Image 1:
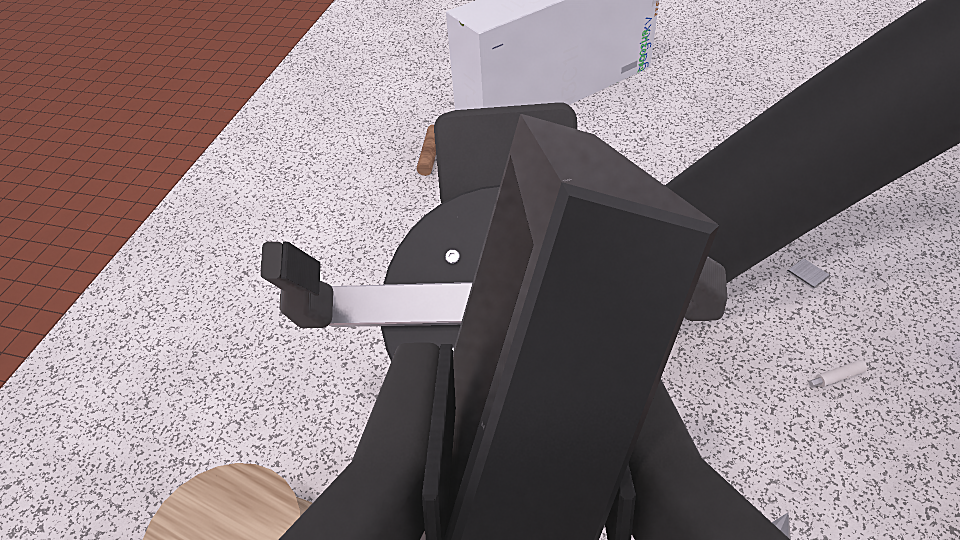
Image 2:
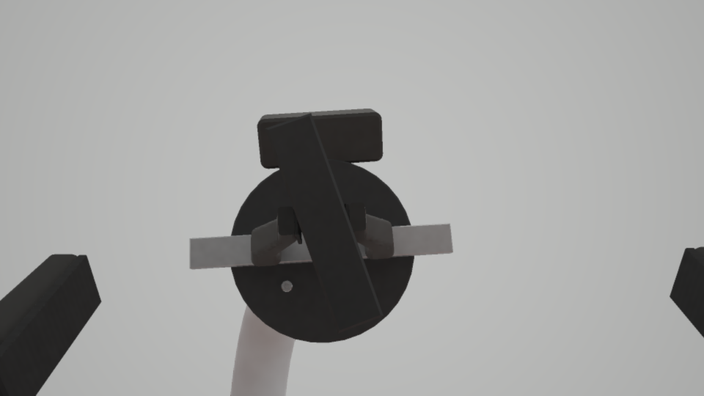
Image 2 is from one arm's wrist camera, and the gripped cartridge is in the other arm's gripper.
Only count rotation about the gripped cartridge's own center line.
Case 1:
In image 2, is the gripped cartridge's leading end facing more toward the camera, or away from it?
Toward

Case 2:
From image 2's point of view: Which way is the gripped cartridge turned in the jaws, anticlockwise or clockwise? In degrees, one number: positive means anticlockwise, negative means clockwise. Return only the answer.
+16
